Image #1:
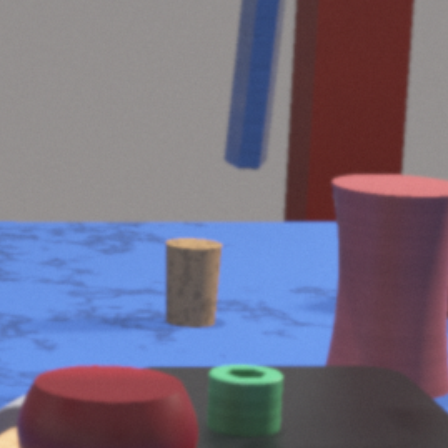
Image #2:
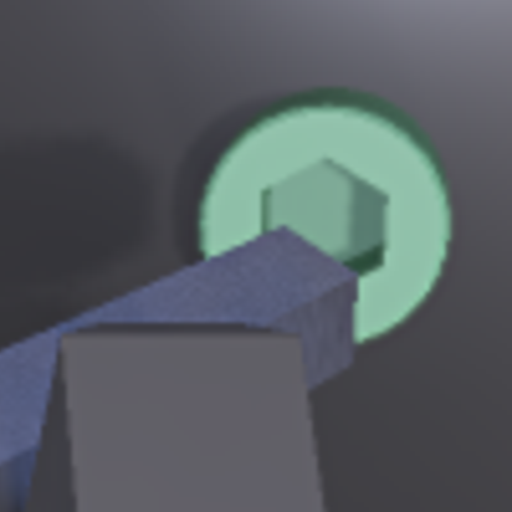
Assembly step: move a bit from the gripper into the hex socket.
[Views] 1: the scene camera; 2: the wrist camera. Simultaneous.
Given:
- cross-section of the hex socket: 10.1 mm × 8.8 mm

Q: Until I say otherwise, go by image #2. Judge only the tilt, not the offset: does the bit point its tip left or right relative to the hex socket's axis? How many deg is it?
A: right, 15 degrees
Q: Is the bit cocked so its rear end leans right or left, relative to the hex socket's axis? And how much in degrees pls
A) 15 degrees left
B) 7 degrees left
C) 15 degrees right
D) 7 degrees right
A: A
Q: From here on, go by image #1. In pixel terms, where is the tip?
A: (245, 162)
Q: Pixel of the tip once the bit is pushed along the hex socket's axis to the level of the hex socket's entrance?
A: (234, 373)
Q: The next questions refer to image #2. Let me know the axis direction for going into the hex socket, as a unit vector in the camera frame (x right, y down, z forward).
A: [0.25, -0.22, 0.94]
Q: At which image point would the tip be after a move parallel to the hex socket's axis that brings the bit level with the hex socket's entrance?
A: (320, 187)
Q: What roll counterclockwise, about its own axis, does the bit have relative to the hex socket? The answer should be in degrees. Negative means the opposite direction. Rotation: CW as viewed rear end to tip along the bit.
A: 0
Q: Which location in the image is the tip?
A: (283, 310)
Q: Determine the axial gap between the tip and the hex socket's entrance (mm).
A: 49.4 mm
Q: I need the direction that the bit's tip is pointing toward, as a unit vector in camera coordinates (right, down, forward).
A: [0.49, -0.20, 0.85]
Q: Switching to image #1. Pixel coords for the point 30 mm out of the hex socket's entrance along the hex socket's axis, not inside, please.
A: (252, 246)
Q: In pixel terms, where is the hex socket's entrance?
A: (246, 373)
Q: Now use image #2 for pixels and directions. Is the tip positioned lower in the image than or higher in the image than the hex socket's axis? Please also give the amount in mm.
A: higher, 2.9 mm
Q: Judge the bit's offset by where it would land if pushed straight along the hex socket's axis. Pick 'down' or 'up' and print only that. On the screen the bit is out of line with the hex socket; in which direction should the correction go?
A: down
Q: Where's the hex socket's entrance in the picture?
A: (323, 227)
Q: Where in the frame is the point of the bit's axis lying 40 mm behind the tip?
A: (6, 455)
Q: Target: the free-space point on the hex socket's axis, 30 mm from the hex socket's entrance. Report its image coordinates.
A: (303, 300)
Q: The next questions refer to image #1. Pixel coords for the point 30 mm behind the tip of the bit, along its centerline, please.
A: (259, 37)
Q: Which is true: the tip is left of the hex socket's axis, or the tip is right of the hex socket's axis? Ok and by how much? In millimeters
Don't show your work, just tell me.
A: left, 2.7 mm
